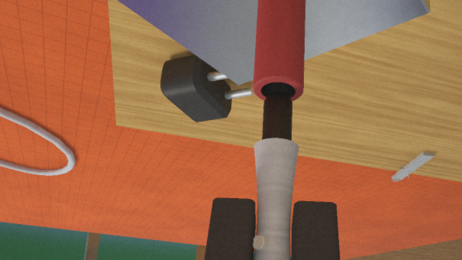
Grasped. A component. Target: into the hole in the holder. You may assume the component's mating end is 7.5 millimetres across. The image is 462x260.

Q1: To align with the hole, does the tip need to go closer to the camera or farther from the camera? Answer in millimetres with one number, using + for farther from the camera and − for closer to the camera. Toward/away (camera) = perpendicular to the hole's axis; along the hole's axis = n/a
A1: -2.5

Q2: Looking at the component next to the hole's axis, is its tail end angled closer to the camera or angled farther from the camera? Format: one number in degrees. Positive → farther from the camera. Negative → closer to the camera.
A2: 0
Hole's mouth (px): (278, 91)
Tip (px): (278, 97)
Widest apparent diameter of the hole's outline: 33 px
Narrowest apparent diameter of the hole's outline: 17 px
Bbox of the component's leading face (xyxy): [267, 91, 289, 102]
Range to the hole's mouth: 11.2 cm
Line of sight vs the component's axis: 60°

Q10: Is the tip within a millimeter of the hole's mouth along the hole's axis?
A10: Yes
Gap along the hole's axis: 0.2 mm
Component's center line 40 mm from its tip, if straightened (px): (272, 249)
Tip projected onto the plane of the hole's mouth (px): (278, 96)
